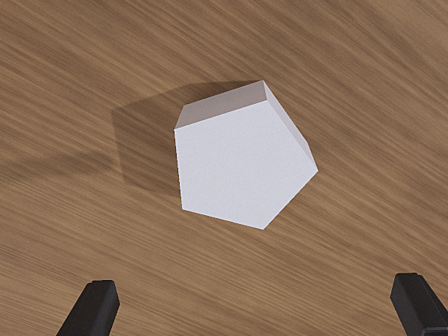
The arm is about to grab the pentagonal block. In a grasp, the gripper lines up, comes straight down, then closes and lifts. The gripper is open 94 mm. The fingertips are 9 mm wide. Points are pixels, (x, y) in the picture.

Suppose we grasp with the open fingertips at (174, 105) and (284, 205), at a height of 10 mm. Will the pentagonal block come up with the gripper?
Yes.
